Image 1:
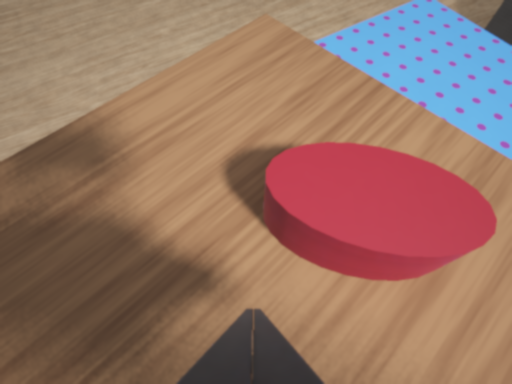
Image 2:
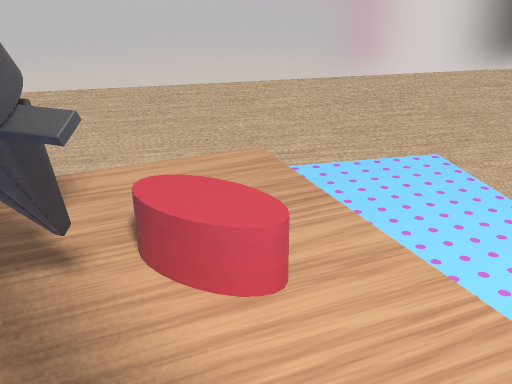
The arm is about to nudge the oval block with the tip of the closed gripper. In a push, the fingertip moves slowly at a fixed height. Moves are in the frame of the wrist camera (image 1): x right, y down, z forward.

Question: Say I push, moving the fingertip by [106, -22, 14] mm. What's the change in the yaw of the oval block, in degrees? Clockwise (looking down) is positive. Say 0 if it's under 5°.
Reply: 0
